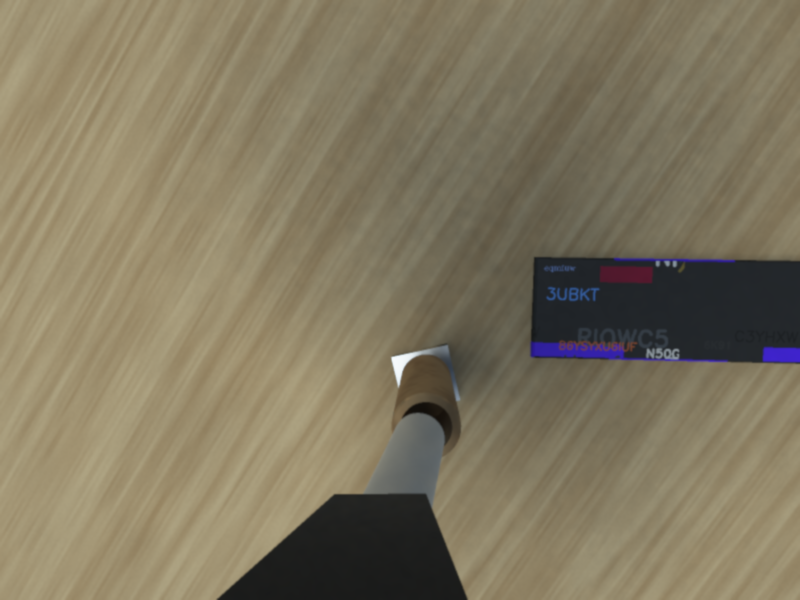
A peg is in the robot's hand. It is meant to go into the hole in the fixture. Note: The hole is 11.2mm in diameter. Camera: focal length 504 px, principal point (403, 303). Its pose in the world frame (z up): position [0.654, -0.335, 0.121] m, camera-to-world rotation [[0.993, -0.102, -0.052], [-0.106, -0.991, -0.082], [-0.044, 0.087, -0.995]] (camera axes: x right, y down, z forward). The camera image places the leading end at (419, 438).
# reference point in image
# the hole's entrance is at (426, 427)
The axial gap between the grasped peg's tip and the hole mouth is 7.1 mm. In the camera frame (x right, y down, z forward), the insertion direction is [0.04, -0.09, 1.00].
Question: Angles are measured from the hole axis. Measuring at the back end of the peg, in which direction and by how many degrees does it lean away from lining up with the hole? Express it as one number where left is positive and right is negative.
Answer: +6.0°

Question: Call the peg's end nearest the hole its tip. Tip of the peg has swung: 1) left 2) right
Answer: 2

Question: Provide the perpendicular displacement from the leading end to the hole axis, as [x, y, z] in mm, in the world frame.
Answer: [1.4, -0.4, 0.0]

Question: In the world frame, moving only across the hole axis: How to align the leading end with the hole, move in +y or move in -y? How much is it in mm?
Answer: 0 mm

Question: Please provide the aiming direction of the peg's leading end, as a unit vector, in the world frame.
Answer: [0.10, -0.01, -0.99]

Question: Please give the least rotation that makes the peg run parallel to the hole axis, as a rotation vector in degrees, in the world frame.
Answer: [1, 6, 0]

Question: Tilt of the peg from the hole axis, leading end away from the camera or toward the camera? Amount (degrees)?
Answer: 0.0 degrees

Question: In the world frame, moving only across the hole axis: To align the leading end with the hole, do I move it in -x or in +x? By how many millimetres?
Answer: +x, 1 mm

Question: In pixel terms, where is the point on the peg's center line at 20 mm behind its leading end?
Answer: (404, 481)

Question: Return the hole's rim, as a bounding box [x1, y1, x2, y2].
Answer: [400, 402, 452, 452]

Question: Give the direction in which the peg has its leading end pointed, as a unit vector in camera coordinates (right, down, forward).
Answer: [0.15, -0.08, 0.99]

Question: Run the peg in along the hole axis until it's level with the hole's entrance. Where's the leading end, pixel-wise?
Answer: (419, 426)

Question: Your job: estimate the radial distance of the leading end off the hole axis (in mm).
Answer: 1 mm

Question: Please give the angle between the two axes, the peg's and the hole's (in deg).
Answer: 6.0 degrees
